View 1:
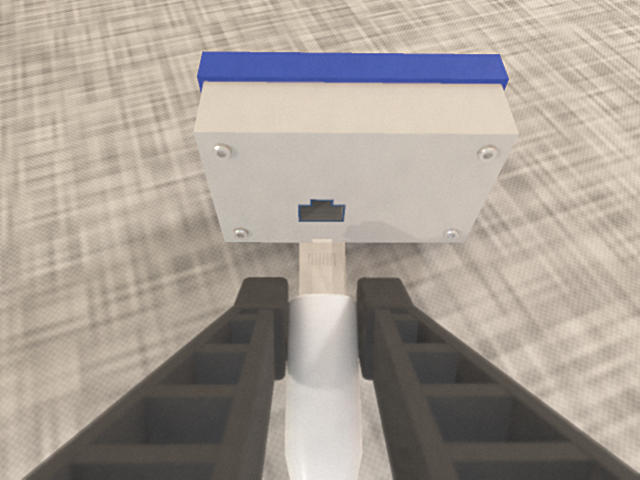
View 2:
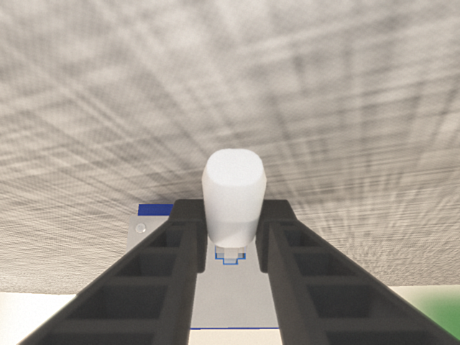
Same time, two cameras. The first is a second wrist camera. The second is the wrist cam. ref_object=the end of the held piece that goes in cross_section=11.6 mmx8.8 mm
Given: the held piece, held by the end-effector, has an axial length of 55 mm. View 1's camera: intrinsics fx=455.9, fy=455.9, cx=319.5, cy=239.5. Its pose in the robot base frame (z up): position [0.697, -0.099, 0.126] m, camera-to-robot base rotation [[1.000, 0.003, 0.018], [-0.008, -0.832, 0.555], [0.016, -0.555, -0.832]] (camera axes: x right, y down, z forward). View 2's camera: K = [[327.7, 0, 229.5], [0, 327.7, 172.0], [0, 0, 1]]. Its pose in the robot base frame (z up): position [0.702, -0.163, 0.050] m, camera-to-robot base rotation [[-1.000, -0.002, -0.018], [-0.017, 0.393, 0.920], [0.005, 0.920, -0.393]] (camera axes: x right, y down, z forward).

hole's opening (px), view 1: x=321, y=213
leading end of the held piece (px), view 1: x=321, y=246
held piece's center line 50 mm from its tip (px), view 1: x=323, y=456
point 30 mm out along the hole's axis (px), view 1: x=322, y=313
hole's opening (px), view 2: x=230, y=249
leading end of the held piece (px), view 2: x=230, y=244
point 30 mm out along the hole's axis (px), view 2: x=232, y=234
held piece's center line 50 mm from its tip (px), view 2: x=234, y=177
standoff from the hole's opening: 11.0 mm
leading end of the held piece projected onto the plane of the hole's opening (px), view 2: x=230, y=249
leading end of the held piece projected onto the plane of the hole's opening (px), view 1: x=321, y=213
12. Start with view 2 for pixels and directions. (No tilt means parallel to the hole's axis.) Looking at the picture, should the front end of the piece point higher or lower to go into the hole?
higher
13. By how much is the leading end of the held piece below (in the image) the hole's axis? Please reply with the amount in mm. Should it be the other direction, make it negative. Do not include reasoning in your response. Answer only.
0.1
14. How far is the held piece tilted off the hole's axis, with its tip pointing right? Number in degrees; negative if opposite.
0
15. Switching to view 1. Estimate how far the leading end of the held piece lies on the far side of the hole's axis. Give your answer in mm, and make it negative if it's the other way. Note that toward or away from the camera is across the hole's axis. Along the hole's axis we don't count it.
-0.1
